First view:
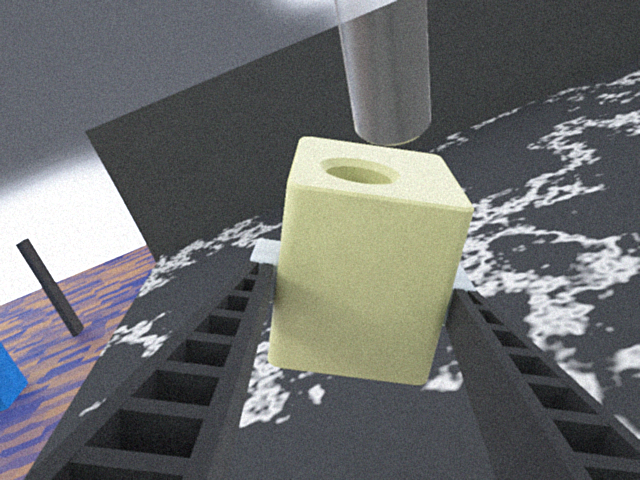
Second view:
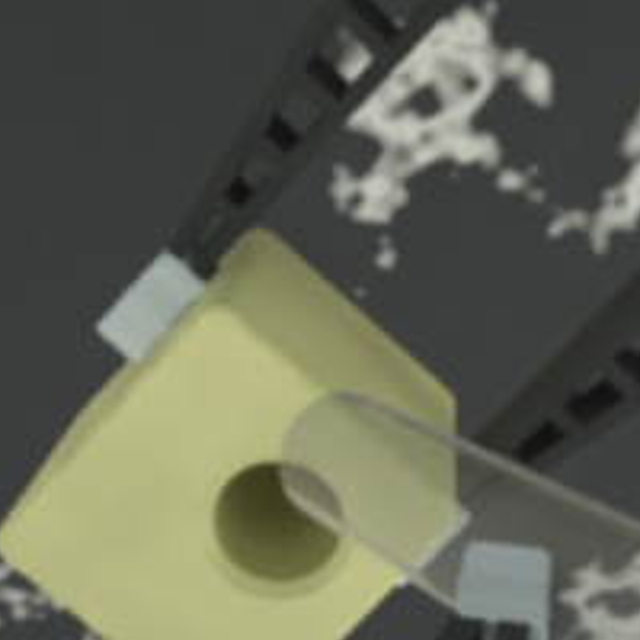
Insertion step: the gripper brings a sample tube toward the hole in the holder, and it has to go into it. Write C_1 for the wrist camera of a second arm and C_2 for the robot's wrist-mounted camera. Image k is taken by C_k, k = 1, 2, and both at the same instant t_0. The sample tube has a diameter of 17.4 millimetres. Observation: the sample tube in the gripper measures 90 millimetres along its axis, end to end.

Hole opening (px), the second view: (276, 527)
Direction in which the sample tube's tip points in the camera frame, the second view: [-0.52, -0.23, 0.82]
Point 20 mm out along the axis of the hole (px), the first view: (372, 97)
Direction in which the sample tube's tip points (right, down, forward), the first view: [0.17, 0.69, 0.70]
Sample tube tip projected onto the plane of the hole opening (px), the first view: (379, 196)
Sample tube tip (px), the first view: (392, 125)
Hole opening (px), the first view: (360, 170)
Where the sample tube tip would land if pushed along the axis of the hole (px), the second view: (346, 414)
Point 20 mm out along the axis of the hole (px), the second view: (261, 581)

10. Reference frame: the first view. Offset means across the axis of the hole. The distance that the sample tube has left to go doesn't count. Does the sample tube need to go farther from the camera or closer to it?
Farther from the camera, by 19.0 mm.
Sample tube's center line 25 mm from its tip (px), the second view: (422, 501)
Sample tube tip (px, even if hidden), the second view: (338, 454)

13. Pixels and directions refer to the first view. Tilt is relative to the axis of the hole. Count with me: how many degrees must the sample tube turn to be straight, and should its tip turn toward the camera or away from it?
24 degrees, toward the camera.

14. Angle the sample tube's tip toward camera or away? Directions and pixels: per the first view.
toward
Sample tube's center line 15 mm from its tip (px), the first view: (386, 65)
